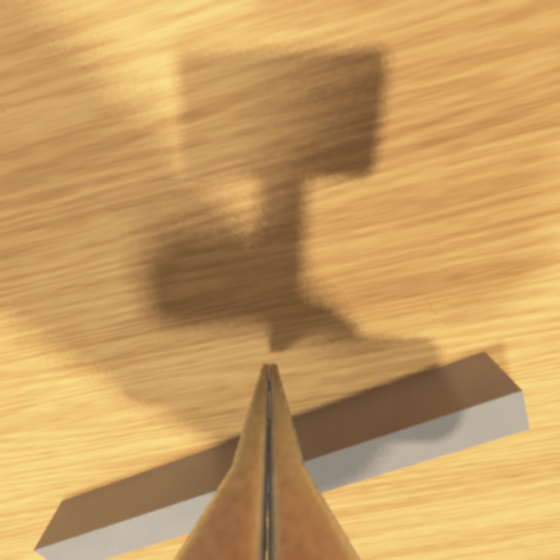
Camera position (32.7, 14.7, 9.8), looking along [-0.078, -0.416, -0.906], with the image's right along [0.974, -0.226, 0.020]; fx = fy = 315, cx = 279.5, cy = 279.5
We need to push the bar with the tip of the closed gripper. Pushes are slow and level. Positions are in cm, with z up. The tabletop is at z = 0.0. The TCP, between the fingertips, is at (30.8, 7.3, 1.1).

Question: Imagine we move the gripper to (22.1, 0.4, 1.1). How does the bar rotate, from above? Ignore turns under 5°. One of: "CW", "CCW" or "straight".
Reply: CCW

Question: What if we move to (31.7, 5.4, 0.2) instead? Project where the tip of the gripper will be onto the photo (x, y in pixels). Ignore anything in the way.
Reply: (302, 386)

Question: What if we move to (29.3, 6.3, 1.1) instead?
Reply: (234, 399)
